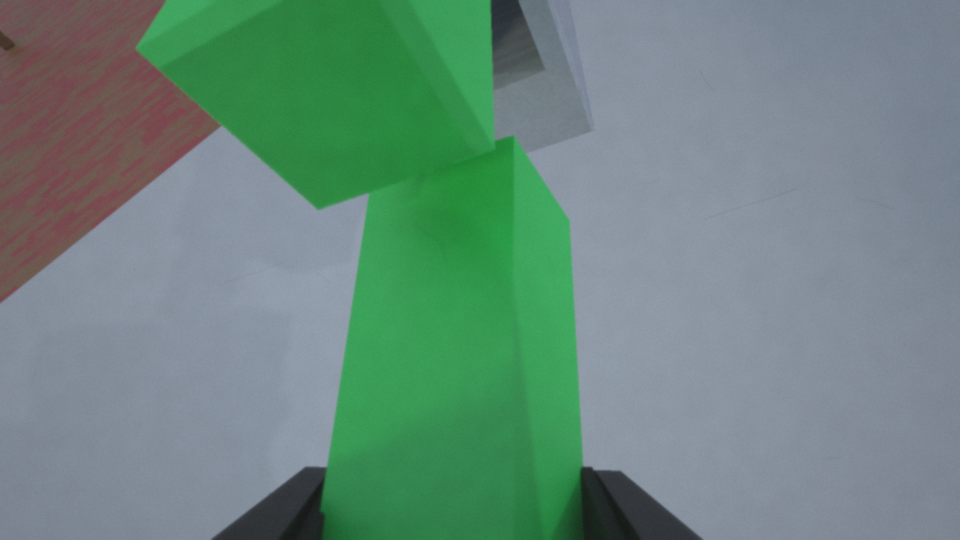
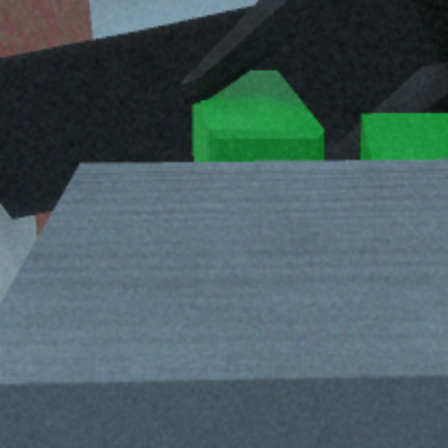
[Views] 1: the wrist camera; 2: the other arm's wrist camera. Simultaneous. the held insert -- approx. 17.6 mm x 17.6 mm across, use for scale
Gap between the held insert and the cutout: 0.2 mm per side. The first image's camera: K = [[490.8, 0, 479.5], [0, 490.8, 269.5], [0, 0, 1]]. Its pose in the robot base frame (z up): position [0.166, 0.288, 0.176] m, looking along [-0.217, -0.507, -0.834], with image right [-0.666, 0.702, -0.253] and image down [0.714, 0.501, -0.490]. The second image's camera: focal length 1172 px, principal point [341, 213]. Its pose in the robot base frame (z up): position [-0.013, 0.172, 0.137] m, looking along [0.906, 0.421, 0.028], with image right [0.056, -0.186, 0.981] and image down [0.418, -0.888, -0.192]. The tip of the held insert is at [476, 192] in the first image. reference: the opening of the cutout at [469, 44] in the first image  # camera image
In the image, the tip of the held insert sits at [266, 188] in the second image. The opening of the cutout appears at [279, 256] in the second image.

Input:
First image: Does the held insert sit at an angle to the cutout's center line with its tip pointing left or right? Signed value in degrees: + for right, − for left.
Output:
1.9
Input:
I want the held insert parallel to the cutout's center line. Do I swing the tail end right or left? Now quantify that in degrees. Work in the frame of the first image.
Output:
Right, 1.9 degrees
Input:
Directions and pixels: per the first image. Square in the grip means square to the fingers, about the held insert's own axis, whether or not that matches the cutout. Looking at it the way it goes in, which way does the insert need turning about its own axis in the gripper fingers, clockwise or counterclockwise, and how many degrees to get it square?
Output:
28.9° clockwise
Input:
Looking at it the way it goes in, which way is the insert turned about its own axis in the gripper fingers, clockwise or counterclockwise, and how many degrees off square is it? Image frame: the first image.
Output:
28.9° counterclockwise
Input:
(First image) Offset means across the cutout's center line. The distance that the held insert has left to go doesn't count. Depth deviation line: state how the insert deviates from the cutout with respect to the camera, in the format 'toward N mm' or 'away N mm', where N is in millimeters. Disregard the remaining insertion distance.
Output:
away 2 mm
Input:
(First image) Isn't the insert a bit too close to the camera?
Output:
No
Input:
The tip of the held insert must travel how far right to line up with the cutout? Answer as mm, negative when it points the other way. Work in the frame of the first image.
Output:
-1
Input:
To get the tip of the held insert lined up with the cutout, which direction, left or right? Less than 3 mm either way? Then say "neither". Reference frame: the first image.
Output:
neither
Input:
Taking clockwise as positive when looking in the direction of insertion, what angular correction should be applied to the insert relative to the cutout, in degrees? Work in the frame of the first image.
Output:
2.4°
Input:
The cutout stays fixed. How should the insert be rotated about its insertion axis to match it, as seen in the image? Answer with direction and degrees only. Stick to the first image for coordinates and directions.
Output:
clockwise 2.4 degrees
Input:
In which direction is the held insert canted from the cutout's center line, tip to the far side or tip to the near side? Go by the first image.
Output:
Near side
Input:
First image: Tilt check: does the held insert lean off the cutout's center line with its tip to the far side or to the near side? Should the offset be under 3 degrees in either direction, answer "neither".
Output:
Near side
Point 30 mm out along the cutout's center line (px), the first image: [467, 195]
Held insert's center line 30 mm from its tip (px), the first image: [465, 457]
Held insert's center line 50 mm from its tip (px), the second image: [242, 130]
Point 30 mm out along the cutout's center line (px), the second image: [280, 184]
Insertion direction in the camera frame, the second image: [0.04, 0.33, -0.94]
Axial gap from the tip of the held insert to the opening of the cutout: 28 mm
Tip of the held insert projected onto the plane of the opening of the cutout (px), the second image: [263, 255]
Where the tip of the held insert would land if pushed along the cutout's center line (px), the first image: [476, 55]
